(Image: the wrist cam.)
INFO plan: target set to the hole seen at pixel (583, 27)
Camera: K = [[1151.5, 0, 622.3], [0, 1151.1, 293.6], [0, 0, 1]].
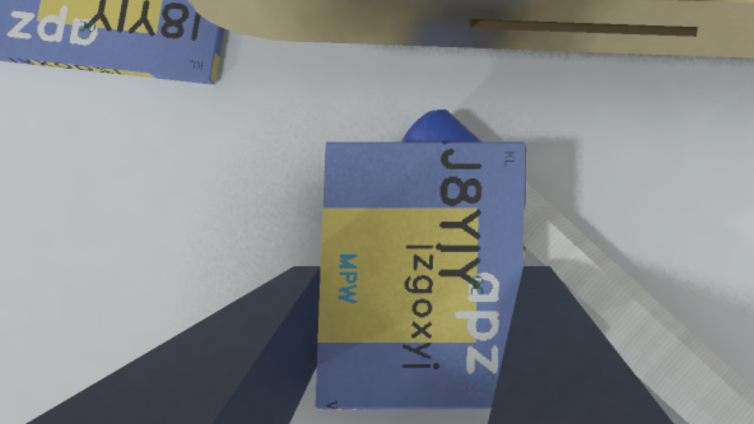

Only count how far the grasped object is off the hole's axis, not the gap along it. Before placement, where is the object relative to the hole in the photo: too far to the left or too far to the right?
It's too far to the left.
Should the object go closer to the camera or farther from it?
Closer
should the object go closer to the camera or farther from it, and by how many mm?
closer to the camera, 18.5 mm
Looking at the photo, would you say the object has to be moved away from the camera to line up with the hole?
No
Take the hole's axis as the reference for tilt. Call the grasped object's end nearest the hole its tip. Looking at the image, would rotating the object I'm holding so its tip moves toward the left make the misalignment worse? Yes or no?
Yes
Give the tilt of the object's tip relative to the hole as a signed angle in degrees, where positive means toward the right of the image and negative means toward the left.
-2°
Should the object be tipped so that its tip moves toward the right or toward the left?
Its tip should move toward the right.
